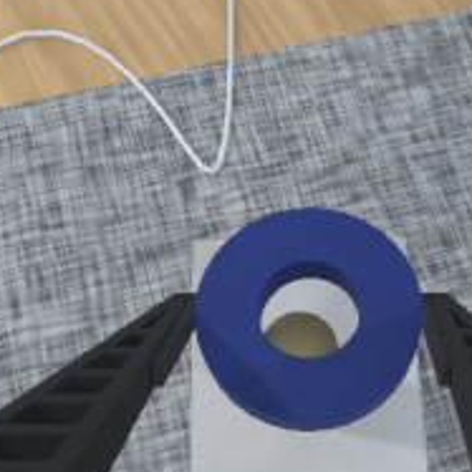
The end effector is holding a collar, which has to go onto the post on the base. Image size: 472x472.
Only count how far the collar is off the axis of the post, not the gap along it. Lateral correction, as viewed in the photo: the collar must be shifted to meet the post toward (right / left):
Left
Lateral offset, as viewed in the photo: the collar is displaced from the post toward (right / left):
Right
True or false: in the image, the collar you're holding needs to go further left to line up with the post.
True
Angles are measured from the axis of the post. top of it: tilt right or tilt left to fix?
right
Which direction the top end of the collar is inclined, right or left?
It is inclined to the left.
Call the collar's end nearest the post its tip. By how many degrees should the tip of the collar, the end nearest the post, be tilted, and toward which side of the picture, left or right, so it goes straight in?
5° to the left
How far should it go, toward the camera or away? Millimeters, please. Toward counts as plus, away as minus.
+1.9 mm
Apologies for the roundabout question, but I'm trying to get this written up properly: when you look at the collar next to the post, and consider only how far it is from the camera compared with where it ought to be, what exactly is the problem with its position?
It's too far from the camera
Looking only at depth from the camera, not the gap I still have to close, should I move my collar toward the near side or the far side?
Toward the near side.
